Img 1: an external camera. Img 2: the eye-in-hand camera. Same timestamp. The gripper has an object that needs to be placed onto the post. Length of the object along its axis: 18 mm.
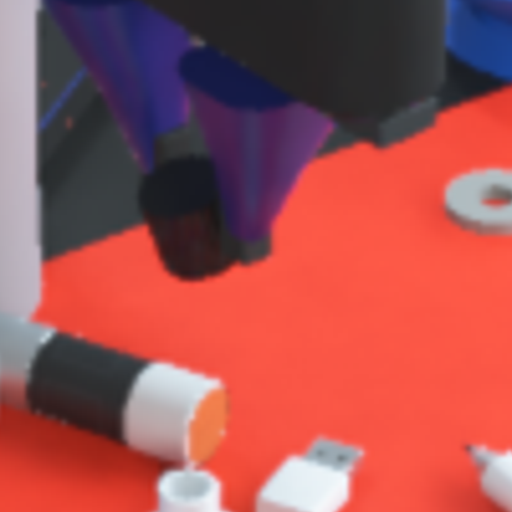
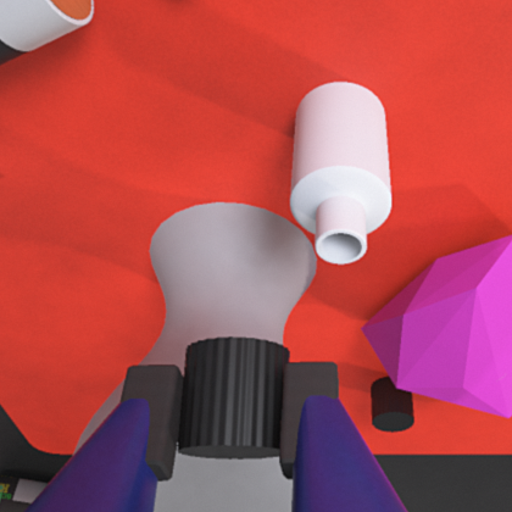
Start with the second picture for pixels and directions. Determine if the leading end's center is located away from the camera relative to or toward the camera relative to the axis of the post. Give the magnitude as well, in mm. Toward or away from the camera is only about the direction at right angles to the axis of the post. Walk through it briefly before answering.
The second picture: leading end at (238, 351), post at (340, 247)
The first picture: leading end at (204, 250), post at (187, 486)
Let g be the gap along the axis, d the offset away from the second picture's camera, and s the offset to the right in the second picture
s ≈ -19.8 mm
In the second picture it looks 18.6 mm out along the axis: 0.74 g + 0.67 d + 0.06 s = 18.6
In the first picture it looks 47.7 mm out along the axis: 0.81 g - 0.28 d - 0.51 s = 47.7
Solving: g = 41.0 mm, d = -15.7 mm
So: Toward, 15.7 mm
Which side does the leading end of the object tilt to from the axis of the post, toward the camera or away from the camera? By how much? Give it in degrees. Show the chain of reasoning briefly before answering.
If it were straight, the object would be seen about 57° from end-on
It's seen about 75° from end-on
Its rear end leans 75 - 57 = 18° away from the camera, so its leading end points toward the camera
So: Toward, 18 deg
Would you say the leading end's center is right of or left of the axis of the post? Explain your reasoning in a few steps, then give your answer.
Leading end at (238, 351), post at (340, 247)
Gap along the axis ≈ 40.8 mm
Pushed straight on, it lands at (257, 194)
Its miss has a component of 86.3 px left
Scale that way ≈ 4.36 px/mm
Offset = 86.3 / 4.36 = 19.8 mm
So: Left
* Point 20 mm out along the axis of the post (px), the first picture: (186, 405)
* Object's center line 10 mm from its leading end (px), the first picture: (190, 214)
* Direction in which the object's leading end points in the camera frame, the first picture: [0.29, 0.56, 0.78]
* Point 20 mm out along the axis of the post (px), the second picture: (341, 315)
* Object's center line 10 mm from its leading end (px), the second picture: (235, 407)
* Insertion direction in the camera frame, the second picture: [0.01, -0.74, 0.68]
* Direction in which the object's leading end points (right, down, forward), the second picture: [0.00, -0.91, 0.41]
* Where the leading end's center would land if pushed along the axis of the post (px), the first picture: (206, 417)
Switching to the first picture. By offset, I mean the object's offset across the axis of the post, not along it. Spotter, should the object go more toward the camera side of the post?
Yes
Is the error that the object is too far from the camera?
Yes
